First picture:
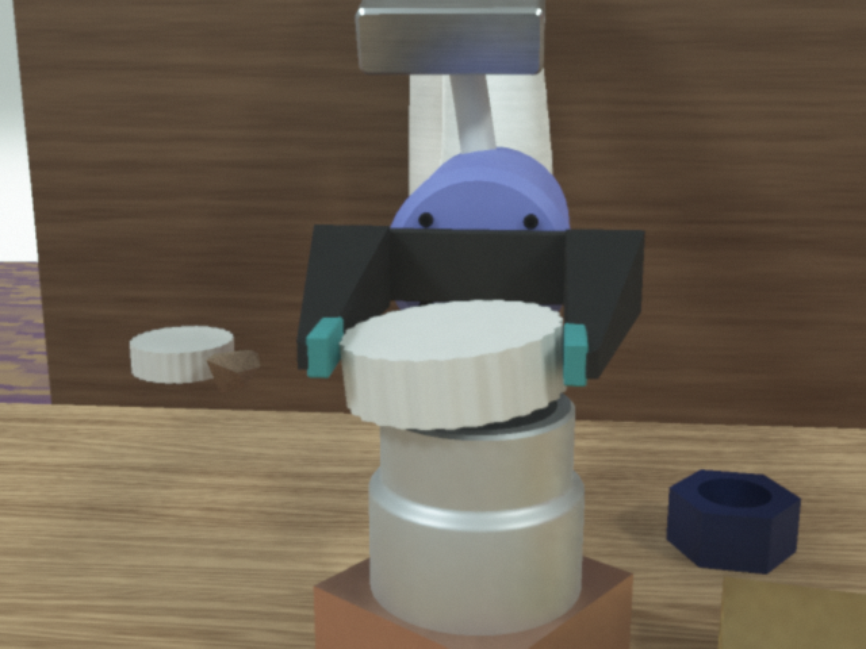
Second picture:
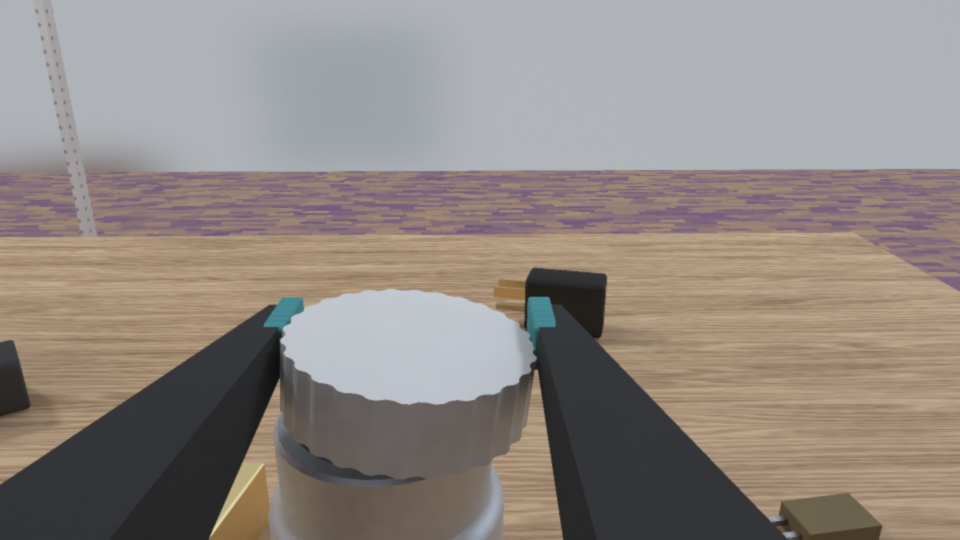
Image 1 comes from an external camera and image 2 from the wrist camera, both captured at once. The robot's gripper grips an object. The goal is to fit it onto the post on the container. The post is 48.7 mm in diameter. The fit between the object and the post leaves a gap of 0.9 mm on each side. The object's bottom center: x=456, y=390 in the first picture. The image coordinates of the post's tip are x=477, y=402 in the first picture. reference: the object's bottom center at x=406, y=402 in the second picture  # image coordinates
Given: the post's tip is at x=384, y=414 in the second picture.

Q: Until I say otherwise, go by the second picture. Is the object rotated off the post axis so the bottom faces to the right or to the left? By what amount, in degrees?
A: left, 5.8°
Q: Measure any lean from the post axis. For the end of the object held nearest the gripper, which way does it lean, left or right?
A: right
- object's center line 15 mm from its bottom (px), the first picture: x=450, y=332
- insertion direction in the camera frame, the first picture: [0.00, 0.97, 0.26]
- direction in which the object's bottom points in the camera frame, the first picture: [0.10, 0.96, 0.25]
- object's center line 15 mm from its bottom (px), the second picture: x=410, y=342
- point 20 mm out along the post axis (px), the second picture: x=380, y=334
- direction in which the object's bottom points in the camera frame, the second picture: [-0.10, 0.94, 0.34]
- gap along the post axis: 2.9 mm
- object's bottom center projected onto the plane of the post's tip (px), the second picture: x=406, y=413
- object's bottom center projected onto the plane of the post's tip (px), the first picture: x=456, y=401
